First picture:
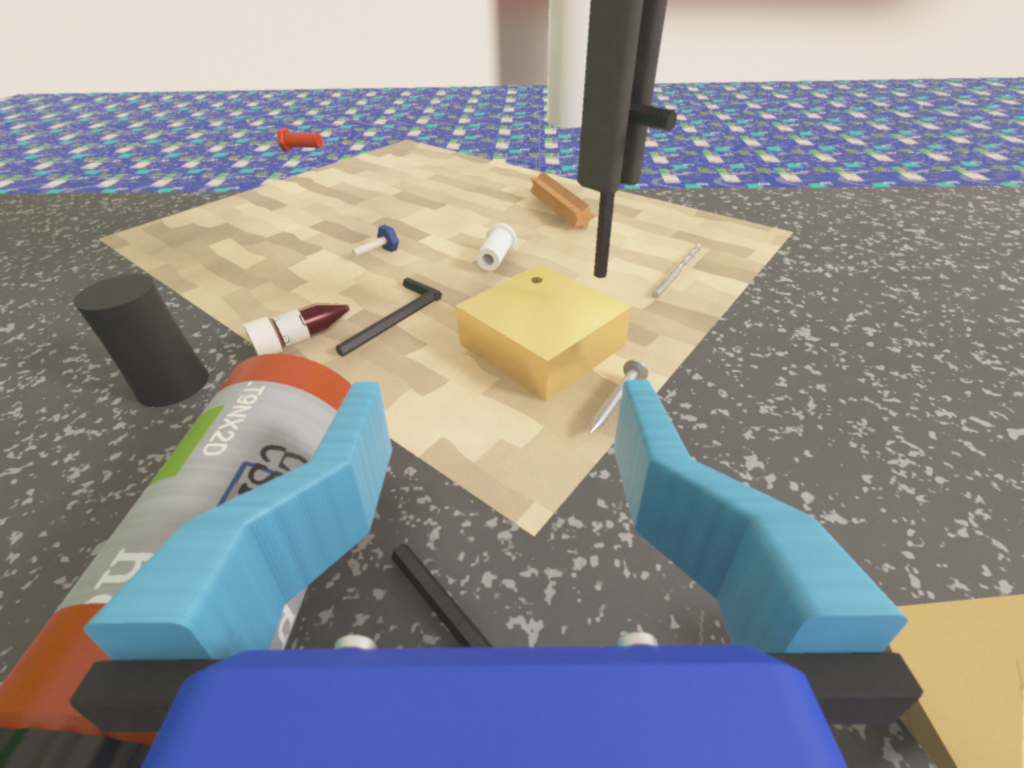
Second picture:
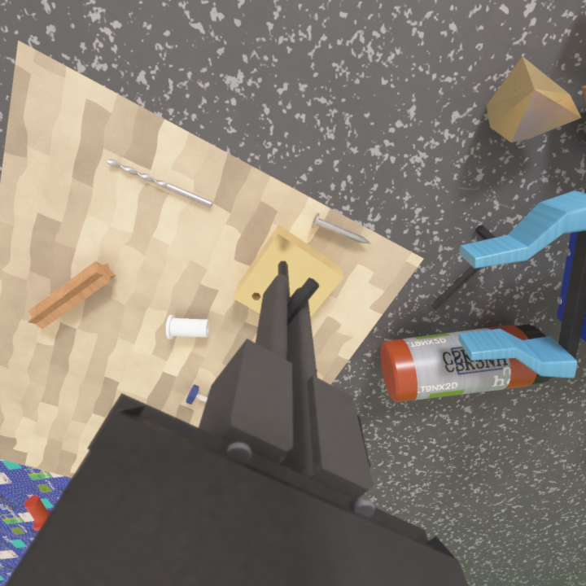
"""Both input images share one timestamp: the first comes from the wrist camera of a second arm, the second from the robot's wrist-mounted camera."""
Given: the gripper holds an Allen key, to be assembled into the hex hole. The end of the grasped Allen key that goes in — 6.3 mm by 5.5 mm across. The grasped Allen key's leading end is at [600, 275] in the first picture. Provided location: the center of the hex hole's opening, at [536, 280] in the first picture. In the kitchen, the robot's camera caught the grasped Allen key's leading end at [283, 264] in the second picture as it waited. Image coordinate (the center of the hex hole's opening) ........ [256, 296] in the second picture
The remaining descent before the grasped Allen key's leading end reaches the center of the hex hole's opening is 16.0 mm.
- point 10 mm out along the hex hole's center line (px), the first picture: [536, 261]
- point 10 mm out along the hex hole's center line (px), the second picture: [255, 303]
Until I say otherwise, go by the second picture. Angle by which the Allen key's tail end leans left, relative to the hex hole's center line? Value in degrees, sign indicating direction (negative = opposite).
-1
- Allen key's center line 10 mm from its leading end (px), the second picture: [283, 270]
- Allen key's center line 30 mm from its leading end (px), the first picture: [606, 207]
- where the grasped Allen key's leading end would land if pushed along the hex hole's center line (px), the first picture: [596, 306]
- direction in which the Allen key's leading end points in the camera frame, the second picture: [-0.04, -0.46, 0.89]
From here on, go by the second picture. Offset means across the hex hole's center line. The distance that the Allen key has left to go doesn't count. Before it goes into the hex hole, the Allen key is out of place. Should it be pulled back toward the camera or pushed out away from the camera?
Pushed out
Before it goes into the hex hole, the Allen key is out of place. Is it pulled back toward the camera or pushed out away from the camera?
Pulled back
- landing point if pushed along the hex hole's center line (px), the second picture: [283, 255]
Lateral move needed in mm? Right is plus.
-16 mm
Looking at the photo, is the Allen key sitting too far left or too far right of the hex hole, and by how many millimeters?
Too far right, 16 mm
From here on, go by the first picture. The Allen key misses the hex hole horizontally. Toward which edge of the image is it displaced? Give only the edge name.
right
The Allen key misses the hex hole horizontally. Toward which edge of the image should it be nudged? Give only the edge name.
left
